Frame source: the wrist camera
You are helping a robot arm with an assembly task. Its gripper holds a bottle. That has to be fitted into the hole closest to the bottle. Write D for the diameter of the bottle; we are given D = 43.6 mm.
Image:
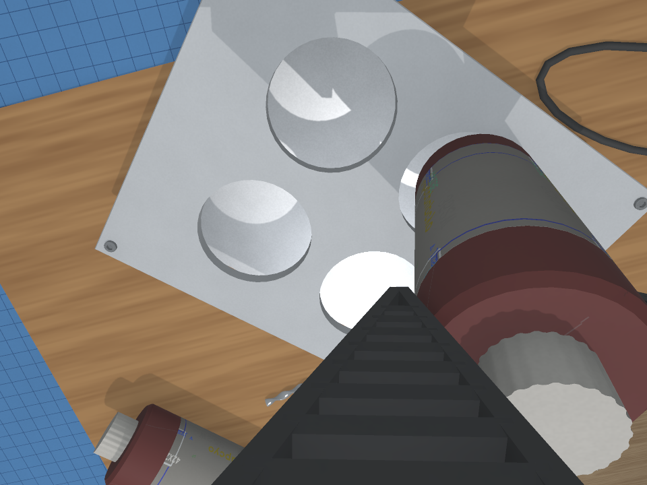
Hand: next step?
Swing the bottle's back end 10 degrees to the right, pivoting on its leading end. Move the bottle 4 mm to the left and 2 mm toward the bottom of the picture. Then push it straight in.
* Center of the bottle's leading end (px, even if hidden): (474, 190)
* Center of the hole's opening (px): (459, 192)
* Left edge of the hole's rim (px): (398, 192)
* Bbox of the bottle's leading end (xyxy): [420, 138, 531, 238]
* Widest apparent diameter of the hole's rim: 127 px
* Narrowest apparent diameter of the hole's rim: 108 px
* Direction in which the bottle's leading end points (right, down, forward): [0.18, -0.46, 0.87]
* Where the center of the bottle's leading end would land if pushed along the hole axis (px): (471, 186)
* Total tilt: 10 degrees
